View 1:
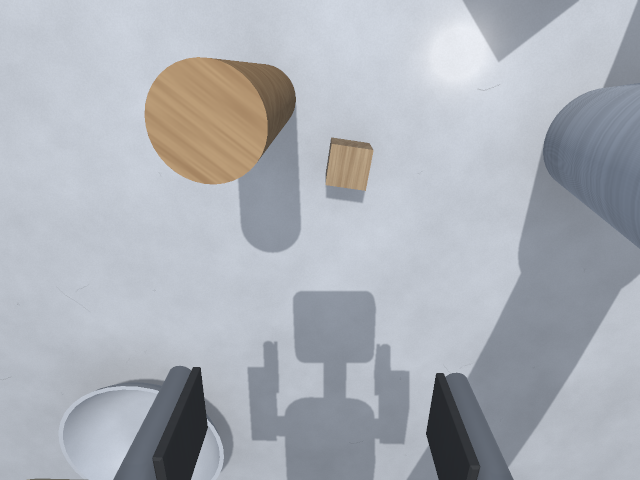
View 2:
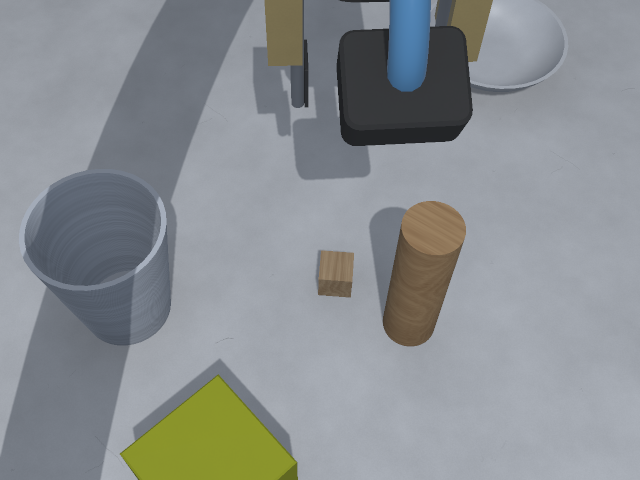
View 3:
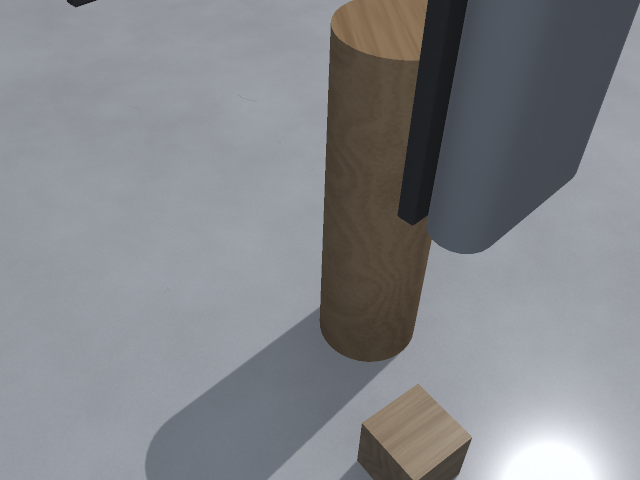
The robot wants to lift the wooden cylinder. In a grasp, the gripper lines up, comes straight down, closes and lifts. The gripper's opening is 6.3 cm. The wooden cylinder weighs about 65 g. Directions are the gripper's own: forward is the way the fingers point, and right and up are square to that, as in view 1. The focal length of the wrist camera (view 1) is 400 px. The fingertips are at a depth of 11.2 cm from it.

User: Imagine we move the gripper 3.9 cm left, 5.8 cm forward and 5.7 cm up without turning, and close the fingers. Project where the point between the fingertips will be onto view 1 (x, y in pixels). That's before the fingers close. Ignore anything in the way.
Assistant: (214, 151)

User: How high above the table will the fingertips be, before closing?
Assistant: 8.8 cm

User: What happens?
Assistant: It's held firmly, and lifts cleanly.

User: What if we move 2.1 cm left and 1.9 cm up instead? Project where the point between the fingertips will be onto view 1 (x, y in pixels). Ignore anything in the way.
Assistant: (238, 342)

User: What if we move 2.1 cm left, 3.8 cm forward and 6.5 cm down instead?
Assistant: (266, 448)

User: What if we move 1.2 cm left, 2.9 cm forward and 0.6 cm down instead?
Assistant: (285, 351)
